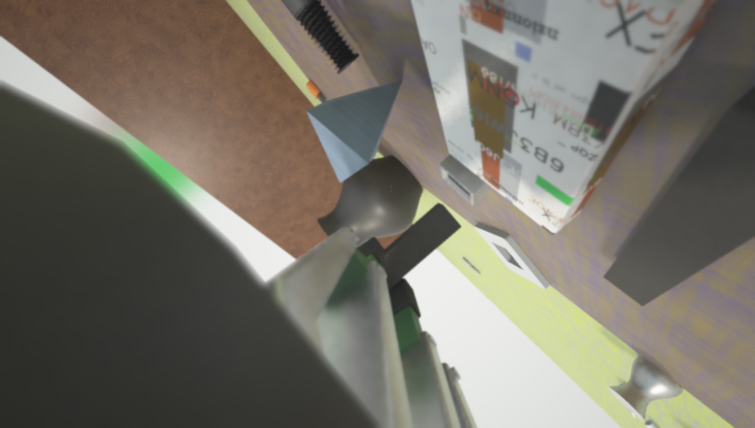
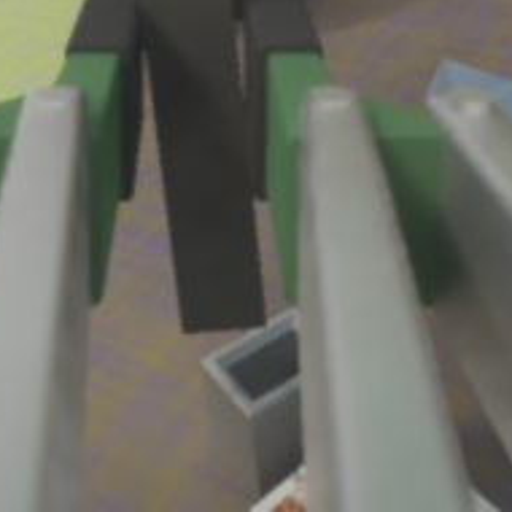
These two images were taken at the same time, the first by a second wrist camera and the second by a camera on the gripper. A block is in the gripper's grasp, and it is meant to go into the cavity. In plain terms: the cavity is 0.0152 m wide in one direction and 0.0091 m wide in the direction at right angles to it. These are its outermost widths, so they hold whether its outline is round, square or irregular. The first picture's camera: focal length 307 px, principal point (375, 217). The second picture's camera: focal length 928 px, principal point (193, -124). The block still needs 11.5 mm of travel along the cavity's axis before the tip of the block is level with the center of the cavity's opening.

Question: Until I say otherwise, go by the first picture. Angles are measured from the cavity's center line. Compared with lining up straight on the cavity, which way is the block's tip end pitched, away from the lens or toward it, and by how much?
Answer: Toward the lens, 2.5°
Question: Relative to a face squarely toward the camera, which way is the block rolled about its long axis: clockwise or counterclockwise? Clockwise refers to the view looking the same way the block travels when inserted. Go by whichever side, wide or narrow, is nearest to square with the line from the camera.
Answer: Clockwise
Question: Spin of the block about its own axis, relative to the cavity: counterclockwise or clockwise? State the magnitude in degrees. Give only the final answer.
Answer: 32.6° clockwise
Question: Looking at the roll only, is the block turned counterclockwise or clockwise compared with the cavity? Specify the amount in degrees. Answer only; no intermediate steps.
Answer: 32.6° clockwise
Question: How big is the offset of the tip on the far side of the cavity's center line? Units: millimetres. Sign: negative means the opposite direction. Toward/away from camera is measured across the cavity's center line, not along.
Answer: -0.6
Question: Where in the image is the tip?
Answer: (450, 214)
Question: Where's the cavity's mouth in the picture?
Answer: (456, 185)
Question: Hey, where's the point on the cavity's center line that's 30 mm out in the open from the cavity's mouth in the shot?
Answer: (409, 227)
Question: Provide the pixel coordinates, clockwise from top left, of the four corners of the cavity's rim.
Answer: (444, 171), (467, 192), (467, 199), (445, 179)
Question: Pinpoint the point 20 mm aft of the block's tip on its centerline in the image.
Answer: (417, 241)
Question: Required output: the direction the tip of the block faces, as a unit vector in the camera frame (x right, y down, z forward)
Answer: [0.75, -0.66, -0.06]
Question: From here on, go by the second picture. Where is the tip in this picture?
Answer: (224, 316)
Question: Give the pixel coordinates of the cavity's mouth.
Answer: (274, 355)
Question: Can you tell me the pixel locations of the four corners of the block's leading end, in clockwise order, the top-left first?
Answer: (186, 305), (262, 299), (264, 327), (185, 334)
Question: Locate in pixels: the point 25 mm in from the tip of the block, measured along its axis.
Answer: (208, 184)
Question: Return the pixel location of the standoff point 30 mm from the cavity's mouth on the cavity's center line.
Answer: (257, 208)
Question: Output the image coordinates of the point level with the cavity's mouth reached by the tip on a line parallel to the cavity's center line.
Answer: (231, 371)
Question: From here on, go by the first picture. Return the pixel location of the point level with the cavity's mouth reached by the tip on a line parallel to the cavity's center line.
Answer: (468, 197)
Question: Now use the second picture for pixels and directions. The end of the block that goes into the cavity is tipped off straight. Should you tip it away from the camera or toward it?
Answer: away
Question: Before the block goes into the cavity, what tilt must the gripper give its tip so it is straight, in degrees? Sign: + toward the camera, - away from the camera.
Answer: -2.7°
